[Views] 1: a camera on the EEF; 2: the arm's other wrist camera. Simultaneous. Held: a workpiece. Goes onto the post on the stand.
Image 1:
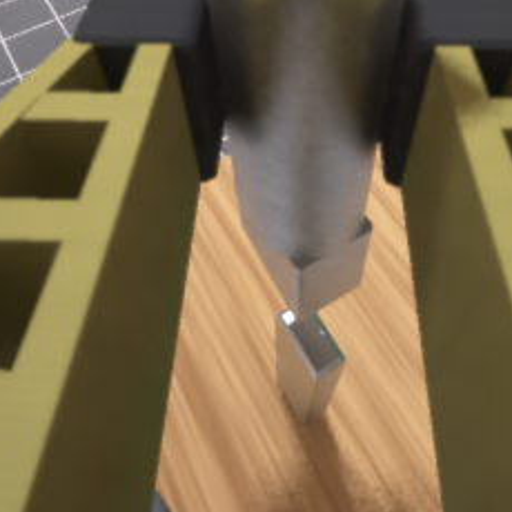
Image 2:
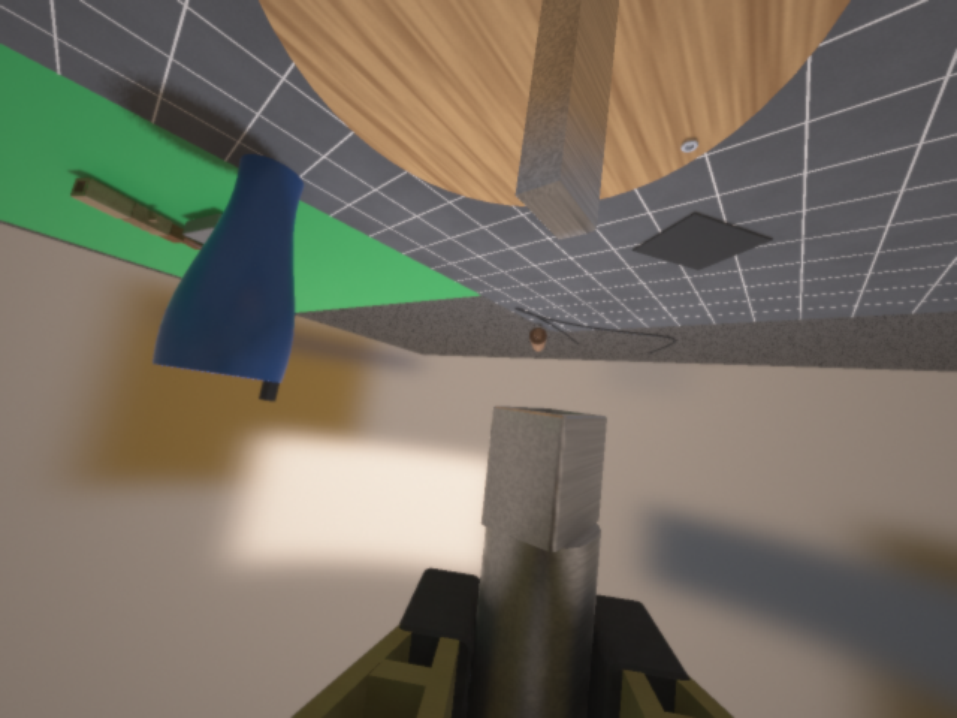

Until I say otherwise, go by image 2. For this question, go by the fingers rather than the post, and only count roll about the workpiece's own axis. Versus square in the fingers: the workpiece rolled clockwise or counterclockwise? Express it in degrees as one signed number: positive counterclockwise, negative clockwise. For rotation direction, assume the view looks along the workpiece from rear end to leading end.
+32
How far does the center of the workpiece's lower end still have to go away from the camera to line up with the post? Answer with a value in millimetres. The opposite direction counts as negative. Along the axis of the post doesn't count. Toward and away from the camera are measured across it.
-4.3
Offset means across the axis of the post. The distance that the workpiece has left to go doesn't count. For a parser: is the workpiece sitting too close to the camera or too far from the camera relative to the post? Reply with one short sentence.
It is too far from the camera.
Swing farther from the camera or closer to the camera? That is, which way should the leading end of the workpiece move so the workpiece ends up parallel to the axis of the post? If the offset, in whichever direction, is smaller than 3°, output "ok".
Farther
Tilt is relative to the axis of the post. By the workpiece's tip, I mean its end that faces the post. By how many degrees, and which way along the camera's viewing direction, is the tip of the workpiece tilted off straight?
4° toward the camera
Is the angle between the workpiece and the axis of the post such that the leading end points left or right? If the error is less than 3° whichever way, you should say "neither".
neither
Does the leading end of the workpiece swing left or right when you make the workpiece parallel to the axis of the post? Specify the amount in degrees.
1° right
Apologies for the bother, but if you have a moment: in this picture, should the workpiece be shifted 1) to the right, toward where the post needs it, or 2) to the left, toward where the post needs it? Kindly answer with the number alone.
2
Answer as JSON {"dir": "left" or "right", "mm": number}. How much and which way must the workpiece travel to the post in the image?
{"dir": "left", "mm": 2.7}
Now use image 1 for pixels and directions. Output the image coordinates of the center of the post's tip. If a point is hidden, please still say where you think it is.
(310,335)
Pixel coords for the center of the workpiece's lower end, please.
(298,252)
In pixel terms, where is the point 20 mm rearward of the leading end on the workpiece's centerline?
(299,177)
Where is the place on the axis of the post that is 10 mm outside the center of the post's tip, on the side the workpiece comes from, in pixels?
(313,319)
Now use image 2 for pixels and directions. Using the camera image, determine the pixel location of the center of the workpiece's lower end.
(553,411)
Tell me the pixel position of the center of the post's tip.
(557,219)
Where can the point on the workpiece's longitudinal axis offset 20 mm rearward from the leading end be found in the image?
(541,547)
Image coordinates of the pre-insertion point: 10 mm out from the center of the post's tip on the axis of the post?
(550,281)
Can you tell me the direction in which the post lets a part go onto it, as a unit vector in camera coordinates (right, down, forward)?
[0.14, -0.98, 0.15]
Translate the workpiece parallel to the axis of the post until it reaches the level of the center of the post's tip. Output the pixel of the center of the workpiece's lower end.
(573,234)
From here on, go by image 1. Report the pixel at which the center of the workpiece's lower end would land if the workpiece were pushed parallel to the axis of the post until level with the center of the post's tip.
(293,312)
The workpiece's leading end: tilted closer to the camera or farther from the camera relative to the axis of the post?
Closer
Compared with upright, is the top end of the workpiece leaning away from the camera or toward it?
away
